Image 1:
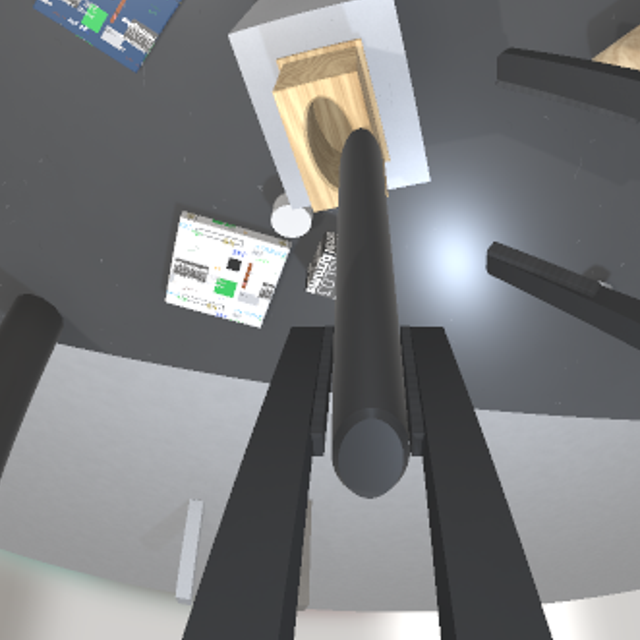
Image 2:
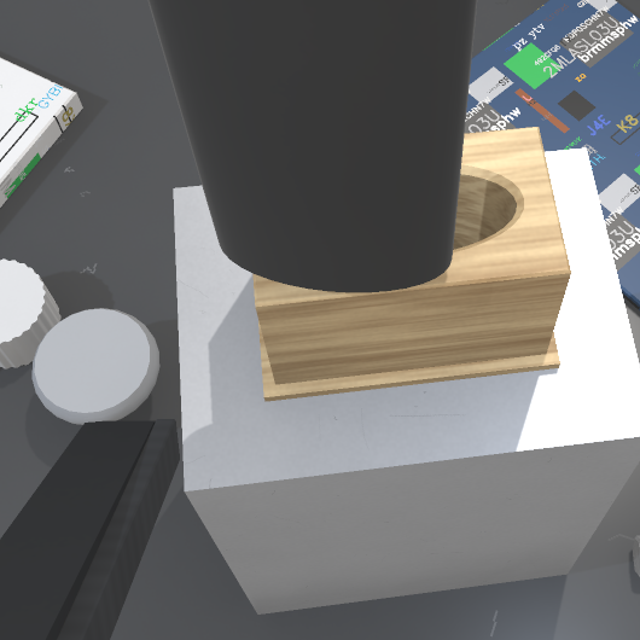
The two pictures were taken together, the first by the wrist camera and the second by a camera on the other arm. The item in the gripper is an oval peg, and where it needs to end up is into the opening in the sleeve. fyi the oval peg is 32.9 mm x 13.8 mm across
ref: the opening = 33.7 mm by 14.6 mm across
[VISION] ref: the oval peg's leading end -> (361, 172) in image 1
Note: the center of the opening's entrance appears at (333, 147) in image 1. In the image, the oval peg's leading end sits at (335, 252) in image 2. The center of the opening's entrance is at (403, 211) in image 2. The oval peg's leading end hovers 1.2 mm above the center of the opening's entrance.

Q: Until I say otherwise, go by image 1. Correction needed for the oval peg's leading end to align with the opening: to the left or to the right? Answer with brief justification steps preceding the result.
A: Tip at (361, 172), opening at (333, 147)
Gap along the axis ≈ 1.2 mm
Pushed straight in, it lands at (361, 170)
Its miss has a component of 28.3 px to the right
Scale that way ≈ 3.17 px/mm
Offset = 28.3 / 3.17 = 8.9 mm
Final answer: Left

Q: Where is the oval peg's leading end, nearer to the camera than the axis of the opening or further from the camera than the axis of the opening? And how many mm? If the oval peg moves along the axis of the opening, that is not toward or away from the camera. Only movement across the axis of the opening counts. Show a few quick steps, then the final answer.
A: Image 1: tip at (361, 172), opening at (333, 147)
Image 2: tip at (335, 252), opening at (403, 211)
Let g be the gap along the axis, d the offset away from image 1's camera, and s the offset to the right in image 1
s ≈ 8.9 mm
In image 1 it looks 7.6 mm out along the axis: 0.45 g + 0.89 d - 0.05 s = 7.6
In image 2 it looks -9.5 mm across the axis (right is positive): -0.99 d - 0.12 s = -9.5
Solving: g = 1.0 mm, d = 8.5 mm
Final answer: Further, 8.5 mm

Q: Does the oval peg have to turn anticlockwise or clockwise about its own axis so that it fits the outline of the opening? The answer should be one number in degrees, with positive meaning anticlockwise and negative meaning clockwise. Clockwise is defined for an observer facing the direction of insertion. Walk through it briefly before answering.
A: Across its tip, its midline runs from (343, 173) to (379, 172)
Matched to the opening, that would run from (344, 176) to (378, 169)
So it's rolled about 13° clockwise
Final answer: 13

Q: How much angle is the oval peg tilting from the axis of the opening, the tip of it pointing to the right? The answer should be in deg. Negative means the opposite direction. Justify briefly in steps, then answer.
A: Tip at (361, 172)
50 mm back along its center line: (364, 276)
If it were straight, that would be at (364, 276)
The difference has a component of 0.0 px to the left
At about 4.15 px/mm, that's 0.0 / 4.15 = 0.0 mm
Its back end leans asin(0.0 / 50) = 0° that way
Final answer: 0
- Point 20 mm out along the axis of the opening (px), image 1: (331, 179)
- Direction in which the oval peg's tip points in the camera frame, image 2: [-0.02, 0.44, 0.90]
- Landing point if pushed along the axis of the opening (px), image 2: (336, 256)
